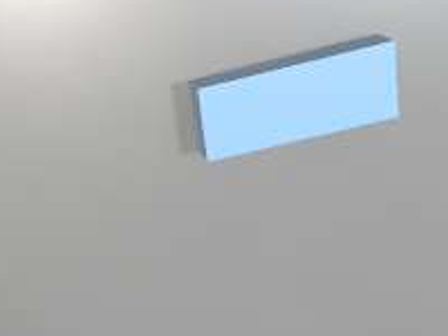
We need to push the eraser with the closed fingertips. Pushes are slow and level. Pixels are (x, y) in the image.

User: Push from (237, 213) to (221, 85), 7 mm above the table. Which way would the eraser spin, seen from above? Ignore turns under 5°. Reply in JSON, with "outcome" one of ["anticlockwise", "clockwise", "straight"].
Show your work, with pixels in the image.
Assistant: In the image, it goes mostly up.
The center of mass is at (292, 98).
The push's line passes left of the center of mass.
Pushing up, left of the center of mass, turns it clockwise.
Answer: {"outcome": "clockwise"}
